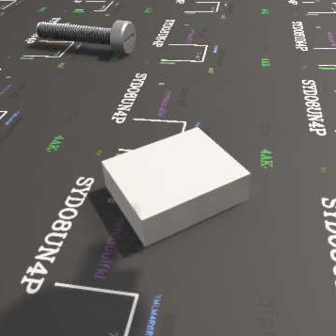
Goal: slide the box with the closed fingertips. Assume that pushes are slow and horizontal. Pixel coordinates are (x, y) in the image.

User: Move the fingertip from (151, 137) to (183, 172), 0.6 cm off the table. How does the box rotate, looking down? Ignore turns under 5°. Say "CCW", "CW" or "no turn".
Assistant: CW
